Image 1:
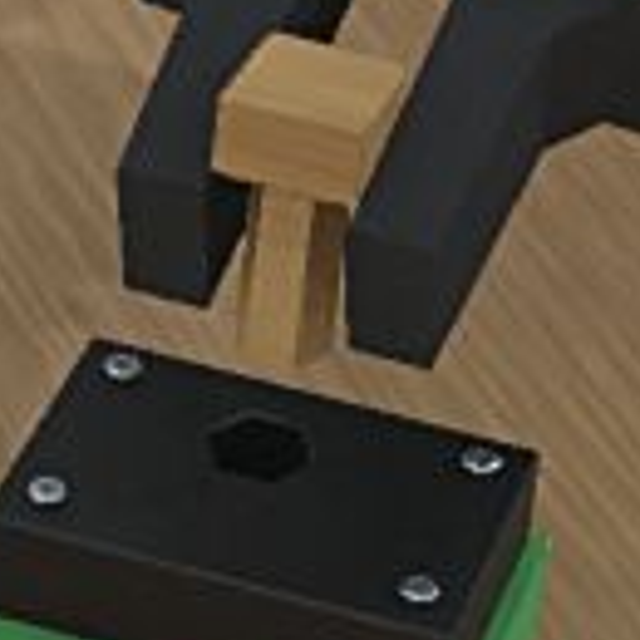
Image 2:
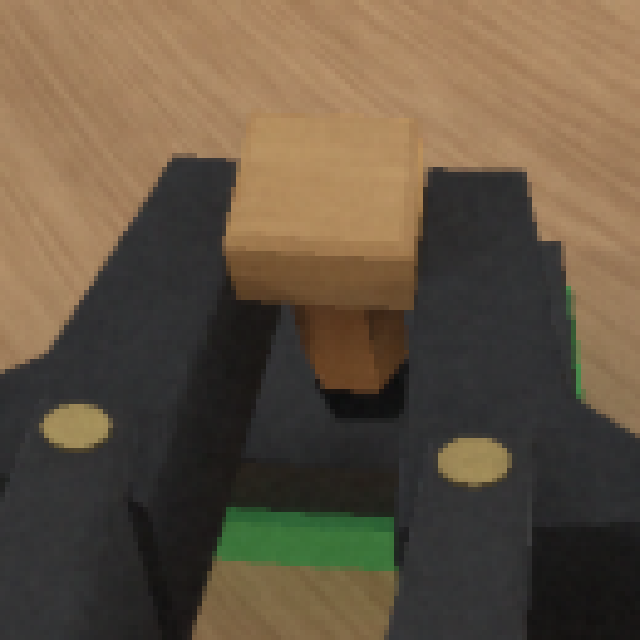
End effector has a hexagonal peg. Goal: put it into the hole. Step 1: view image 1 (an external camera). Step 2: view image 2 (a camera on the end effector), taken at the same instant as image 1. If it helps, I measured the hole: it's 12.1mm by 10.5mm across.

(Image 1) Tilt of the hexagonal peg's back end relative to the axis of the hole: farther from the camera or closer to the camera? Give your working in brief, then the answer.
If it were straight, the hexagonal peg would be seen about 53° from end-on
It's seen about 58° from end-on
Its back end leans 58 - 53 = 5° farther from the camera, so its leading end points closer to the camera
Answer: farther
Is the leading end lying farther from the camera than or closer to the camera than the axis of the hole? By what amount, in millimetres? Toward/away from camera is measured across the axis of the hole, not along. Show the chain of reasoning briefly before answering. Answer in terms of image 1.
Image 1: leading end at [281, 343], hole at [259, 446]
Image 2: leading end at [354, 352], hole at [367, 382]
Let g be the gap along the axis, d the offset away from image 1's camera, and s the offset to the right in image 1
s ≈ 1.2 mm
In image 1 it looks 11.3 mm out along the axis: 0.78 g + 0.62 d = 11.3
In image 2 it looks 3.6 mm out along the axis: 0.53 g - 0.84 d - 0.09 s = 3.6
Solving: g = 12.0 mm, d = 3.1 mm
Answer: 3.1 mm farther
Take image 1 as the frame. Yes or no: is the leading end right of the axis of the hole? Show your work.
Leading end at [281, 343], hole at [259, 446]
Gap along the axis ≈ 11.9 mm
Pushed straight in, it lands at [272, 430]
Its miss has a component of 11.2 px right
Scale that way ≈ 9.21 px/mm
Offset = 11.2 / 9.21 = 1.2 mm
Answer: yes
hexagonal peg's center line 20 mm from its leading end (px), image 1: [302, 183]
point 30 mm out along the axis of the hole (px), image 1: [281, 223]
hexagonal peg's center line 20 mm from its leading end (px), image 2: [338, 255]
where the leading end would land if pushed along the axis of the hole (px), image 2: [362, 406]
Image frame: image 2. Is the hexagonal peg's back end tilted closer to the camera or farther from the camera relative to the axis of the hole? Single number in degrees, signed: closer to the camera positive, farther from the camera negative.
5
